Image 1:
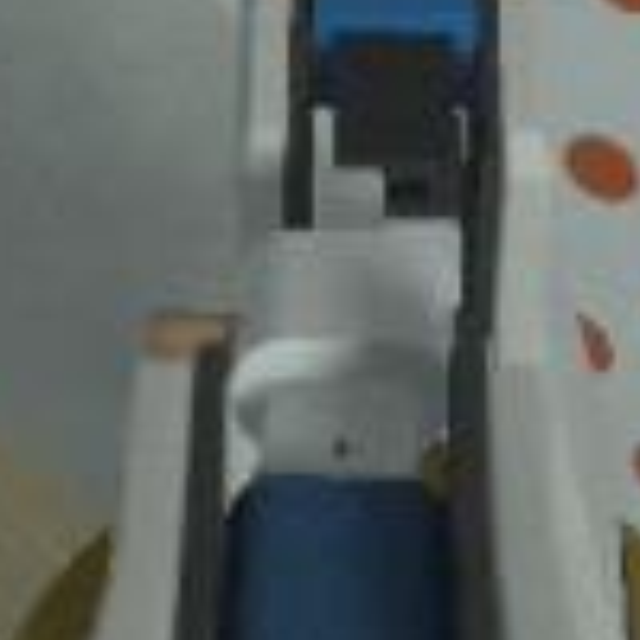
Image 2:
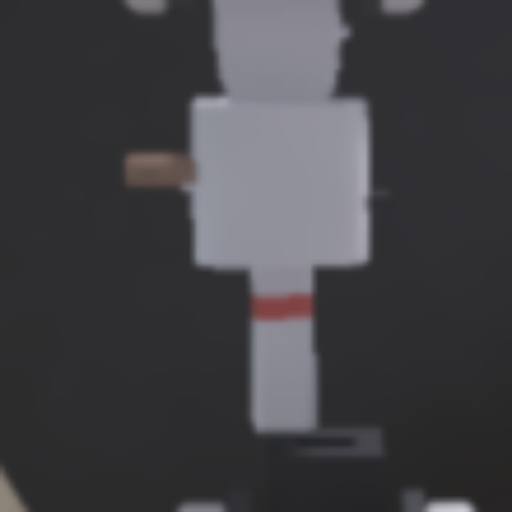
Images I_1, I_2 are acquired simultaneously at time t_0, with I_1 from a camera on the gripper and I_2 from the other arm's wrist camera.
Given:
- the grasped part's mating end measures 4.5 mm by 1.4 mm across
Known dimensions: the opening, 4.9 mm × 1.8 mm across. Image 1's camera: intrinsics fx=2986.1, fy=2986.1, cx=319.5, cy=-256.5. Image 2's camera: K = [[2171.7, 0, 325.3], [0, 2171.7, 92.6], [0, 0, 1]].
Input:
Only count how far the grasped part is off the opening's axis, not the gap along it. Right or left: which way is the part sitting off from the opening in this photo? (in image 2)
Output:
left
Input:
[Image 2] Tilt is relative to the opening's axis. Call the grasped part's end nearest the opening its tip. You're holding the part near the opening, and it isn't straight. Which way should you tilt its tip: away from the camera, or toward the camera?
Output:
away
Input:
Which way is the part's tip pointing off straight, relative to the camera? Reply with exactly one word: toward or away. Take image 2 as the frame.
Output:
toward
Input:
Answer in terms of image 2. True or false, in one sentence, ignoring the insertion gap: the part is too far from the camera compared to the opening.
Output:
True, it is too far from the camera.
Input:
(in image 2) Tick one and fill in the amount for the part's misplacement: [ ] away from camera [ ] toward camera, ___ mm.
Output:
Away from camera, 1.6 mm
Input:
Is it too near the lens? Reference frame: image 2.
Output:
No
